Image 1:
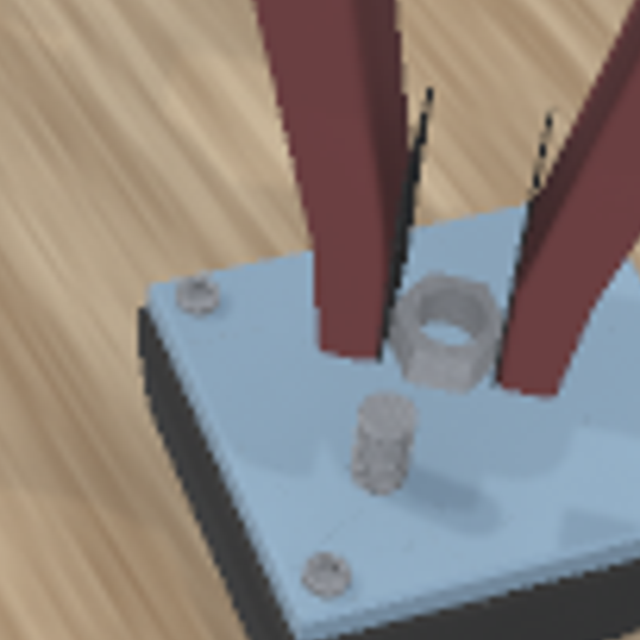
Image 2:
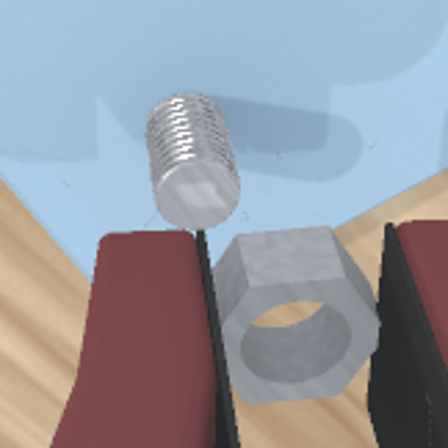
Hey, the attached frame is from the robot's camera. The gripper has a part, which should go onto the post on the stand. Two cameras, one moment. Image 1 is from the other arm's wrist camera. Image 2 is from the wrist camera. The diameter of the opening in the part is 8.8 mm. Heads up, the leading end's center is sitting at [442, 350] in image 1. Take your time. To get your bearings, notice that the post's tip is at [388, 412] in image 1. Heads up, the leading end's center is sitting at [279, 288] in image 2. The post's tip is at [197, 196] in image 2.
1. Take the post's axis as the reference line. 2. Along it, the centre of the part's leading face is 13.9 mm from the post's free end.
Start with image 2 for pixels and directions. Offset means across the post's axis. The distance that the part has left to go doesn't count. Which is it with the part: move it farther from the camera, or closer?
Move it closer to the camera, 1.3 mm.
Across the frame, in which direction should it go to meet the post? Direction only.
left
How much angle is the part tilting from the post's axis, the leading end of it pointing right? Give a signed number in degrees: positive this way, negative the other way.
-2
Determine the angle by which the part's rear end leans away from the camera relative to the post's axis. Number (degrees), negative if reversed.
+4
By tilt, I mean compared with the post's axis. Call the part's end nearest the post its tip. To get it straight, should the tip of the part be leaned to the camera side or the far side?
Lean it 4° to the far side.
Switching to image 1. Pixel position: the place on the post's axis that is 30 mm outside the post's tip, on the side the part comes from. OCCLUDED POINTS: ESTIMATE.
[416, 249]
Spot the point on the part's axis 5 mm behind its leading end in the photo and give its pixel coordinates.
[449, 325]
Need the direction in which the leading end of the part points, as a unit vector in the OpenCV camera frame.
[-0.10, 0.50, 0.86]
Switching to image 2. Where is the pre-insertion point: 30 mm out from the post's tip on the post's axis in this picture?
[238, 420]
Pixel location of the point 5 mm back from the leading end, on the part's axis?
[291, 328]
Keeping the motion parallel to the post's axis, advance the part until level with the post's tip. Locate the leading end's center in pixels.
[257, 196]
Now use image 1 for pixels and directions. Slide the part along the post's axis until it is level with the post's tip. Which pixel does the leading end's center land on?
[428, 422]
